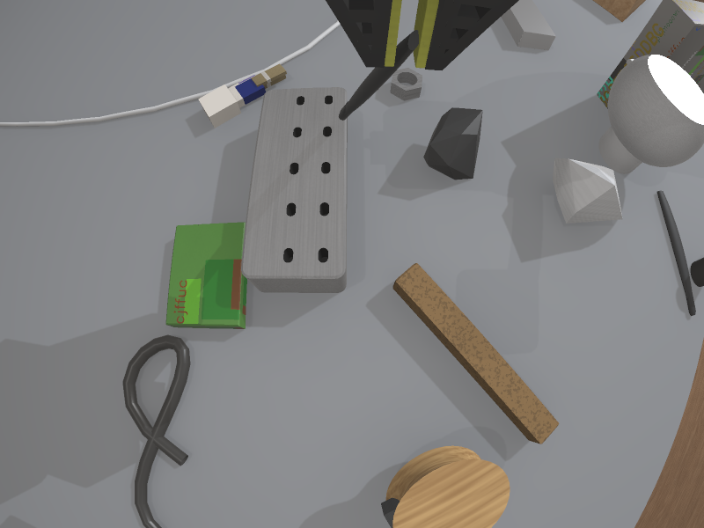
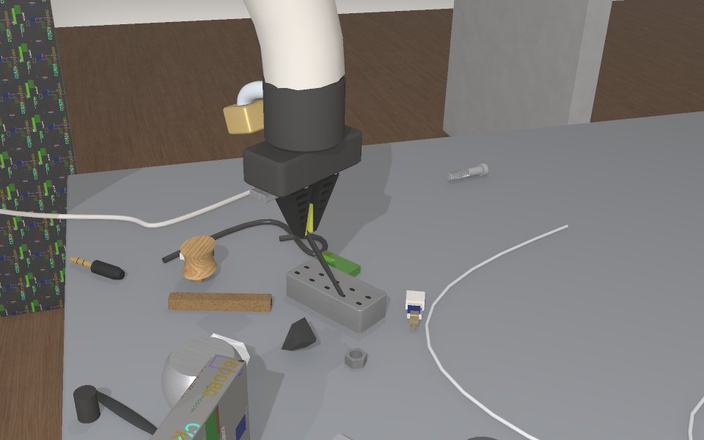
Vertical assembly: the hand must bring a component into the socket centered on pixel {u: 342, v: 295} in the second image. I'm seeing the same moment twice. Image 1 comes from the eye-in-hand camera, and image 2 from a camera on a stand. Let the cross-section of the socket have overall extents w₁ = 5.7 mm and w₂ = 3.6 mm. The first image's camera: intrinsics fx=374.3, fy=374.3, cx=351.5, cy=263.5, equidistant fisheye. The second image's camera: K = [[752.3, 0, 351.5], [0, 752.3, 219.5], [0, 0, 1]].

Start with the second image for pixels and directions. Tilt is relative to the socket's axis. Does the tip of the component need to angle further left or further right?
Further left

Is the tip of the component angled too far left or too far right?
Too far right

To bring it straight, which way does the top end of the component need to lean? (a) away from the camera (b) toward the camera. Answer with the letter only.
b

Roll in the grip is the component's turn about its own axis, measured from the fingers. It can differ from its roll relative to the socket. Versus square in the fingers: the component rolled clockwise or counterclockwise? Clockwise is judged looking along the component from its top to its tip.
clockwise
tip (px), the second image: (342, 295)
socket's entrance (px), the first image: (327, 131)

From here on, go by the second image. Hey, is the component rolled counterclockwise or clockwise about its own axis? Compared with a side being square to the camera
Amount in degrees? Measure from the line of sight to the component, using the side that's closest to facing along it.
Hard to tell from this view: somewhere between 37° clockwise and 29° counterclockwise. I'd look again from closer, or from another side.
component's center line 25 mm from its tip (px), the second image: (329, 272)
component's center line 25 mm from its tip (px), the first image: (357, 98)
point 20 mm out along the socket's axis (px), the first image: (324, 100)
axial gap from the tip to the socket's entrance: 0.0049 m
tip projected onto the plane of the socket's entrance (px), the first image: (342, 122)
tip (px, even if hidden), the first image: (342, 115)
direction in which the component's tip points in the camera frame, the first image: [-0.24, -0.14, 0.96]
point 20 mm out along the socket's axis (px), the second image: (343, 276)

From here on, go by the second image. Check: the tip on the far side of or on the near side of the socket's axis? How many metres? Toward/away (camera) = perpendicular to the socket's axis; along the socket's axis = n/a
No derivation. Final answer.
0.0080 m to the near side

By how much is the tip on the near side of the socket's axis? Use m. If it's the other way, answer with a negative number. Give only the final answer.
0.0080
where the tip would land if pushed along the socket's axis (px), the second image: (342, 300)

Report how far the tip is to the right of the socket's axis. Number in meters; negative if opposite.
-0.0004

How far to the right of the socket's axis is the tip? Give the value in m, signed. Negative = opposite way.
-0.0004
